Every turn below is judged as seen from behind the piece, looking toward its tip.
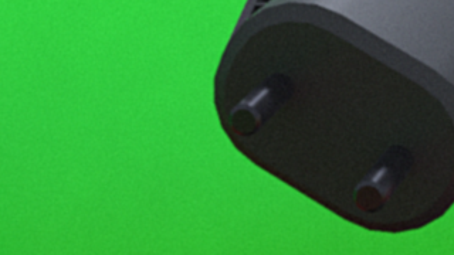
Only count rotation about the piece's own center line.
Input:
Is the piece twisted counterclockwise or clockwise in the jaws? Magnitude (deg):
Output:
counterclockwise, 31°
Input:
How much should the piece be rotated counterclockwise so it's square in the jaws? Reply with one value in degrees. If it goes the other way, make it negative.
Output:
-31
